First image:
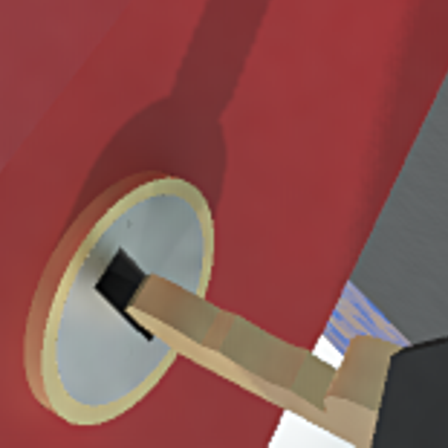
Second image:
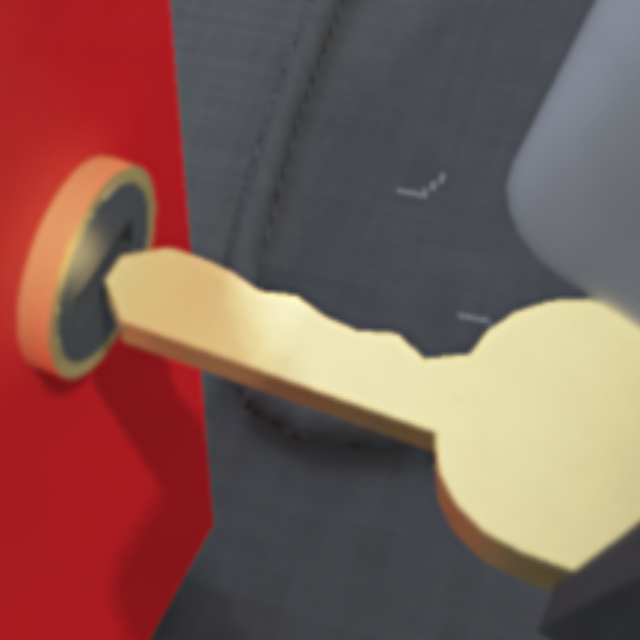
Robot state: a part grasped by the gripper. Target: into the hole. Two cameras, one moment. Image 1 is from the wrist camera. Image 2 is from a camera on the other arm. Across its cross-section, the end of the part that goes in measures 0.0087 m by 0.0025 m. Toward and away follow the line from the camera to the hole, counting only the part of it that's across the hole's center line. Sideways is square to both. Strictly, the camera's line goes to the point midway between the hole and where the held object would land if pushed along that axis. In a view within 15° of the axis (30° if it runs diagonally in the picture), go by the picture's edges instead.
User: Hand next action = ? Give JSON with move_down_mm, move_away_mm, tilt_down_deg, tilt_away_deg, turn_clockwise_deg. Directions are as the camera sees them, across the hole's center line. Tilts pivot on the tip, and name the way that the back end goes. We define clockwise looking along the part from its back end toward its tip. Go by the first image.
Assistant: {"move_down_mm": -0.1, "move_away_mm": -0.3, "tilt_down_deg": 0, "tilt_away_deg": 0, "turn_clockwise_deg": 0}
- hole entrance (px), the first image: (134, 295)
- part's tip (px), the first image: (143, 300)
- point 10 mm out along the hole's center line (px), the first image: (204, 331)
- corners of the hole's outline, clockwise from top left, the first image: (119, 246), (173, 302), (149, 343), (93, 287)
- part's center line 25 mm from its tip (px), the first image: (339, 399)
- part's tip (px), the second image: (114, 278)
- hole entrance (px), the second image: (104, 272)
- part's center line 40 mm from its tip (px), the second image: (613, 450)
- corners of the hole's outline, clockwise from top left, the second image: (130, 217), (133, 244), (77, 328), (73, 301)
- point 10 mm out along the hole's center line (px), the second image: (219, 312)
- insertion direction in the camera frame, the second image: [-0.90, -0.27, 0.33]
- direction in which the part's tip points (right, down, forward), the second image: [-0.90, -0.27, 0.33]
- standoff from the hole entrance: 1.1 mm
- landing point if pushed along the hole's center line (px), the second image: (102, 274)
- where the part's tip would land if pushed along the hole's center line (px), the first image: (136, 296)
